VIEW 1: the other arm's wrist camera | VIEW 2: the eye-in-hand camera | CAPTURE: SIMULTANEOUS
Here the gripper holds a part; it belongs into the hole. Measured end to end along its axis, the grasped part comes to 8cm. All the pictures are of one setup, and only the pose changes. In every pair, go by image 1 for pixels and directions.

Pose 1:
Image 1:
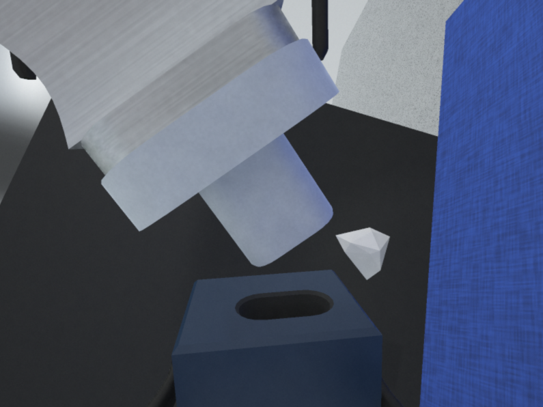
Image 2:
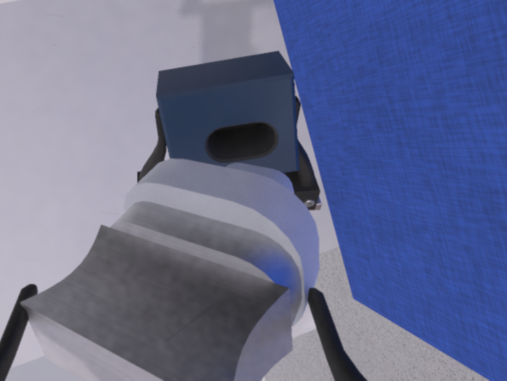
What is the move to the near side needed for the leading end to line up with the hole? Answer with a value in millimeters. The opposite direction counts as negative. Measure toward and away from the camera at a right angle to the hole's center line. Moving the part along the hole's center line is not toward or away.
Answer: -4.1
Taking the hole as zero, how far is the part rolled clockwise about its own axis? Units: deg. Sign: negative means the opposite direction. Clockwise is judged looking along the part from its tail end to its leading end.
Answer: 1
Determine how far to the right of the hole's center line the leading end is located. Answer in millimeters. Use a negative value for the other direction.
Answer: 3.2
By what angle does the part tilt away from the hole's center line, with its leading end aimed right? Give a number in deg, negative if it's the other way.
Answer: 32
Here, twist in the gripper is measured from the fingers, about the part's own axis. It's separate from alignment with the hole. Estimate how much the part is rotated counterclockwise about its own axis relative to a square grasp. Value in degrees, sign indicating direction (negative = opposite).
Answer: 12
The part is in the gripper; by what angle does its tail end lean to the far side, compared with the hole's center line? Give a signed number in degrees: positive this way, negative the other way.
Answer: -4
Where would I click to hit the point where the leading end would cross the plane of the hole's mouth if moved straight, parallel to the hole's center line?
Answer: (295, 310)
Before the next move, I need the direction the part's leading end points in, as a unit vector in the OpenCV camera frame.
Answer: [0.56, 0.81, 0.19]
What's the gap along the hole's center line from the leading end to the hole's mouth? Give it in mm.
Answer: 21.5 mm

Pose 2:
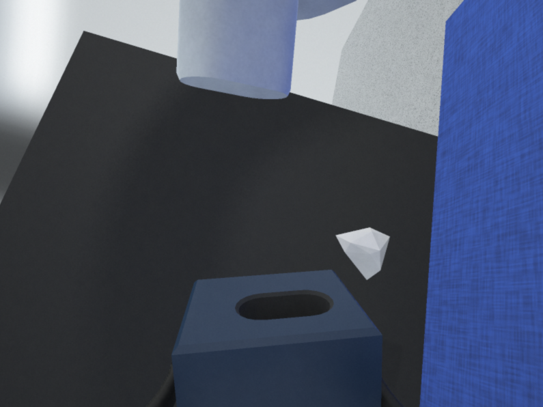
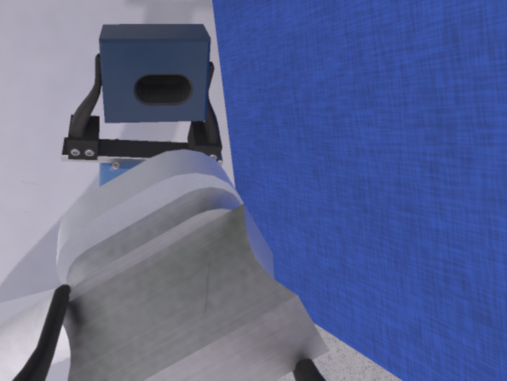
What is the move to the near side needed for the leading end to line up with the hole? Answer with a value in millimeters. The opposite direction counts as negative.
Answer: -13.5
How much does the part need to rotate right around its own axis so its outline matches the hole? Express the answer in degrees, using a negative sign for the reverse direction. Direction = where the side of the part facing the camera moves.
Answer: -28
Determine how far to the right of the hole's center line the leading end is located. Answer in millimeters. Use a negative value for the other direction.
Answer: -9.9
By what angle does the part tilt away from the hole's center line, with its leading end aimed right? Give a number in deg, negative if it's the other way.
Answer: -7
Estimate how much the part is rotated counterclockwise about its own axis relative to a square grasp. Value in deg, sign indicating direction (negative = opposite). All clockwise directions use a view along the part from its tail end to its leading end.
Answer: 29
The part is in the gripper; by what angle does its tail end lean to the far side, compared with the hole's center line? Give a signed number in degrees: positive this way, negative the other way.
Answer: 2
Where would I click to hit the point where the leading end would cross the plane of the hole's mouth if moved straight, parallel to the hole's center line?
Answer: (250, 329)
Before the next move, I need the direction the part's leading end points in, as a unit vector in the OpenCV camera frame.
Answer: [-0.08, 0.99, 0.14]
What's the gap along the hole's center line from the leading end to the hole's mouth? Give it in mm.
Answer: 60.0 mm

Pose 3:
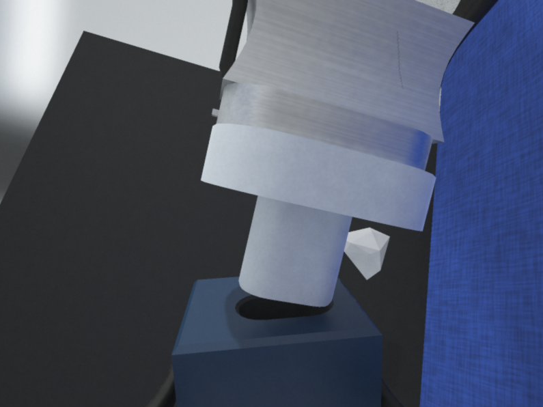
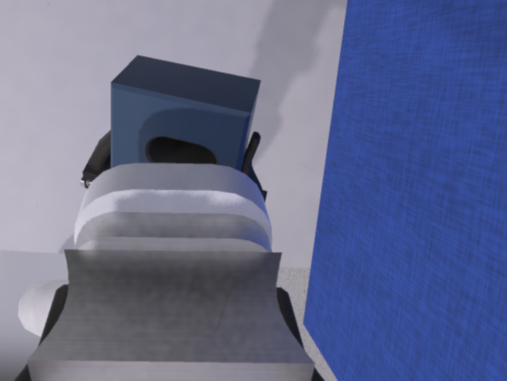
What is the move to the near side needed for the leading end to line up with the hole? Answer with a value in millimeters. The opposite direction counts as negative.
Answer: -5.7
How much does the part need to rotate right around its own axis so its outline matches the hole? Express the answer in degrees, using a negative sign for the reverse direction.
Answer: -5
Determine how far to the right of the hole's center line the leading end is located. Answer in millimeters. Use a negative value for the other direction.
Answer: 0.2
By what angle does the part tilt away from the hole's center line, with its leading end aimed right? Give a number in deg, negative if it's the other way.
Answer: -15
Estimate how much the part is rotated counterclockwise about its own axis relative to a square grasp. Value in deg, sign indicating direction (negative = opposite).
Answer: 0
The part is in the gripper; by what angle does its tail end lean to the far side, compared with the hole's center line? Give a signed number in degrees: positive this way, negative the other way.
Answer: 8
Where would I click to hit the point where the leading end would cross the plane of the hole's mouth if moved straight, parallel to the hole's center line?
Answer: (285, 313)
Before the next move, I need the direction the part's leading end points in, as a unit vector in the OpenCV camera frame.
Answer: [-0.22, 0.97, 0.05]
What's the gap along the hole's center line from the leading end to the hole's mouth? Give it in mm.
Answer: 6.0 mm
